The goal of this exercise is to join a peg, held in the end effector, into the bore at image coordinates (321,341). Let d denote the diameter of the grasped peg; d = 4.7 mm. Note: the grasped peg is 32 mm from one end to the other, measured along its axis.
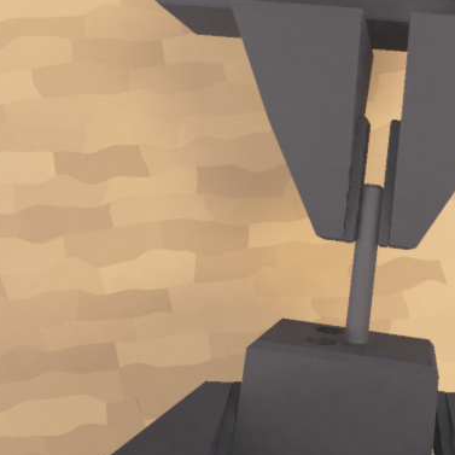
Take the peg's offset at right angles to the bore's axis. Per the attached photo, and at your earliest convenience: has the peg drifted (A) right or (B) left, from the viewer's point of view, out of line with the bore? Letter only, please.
A
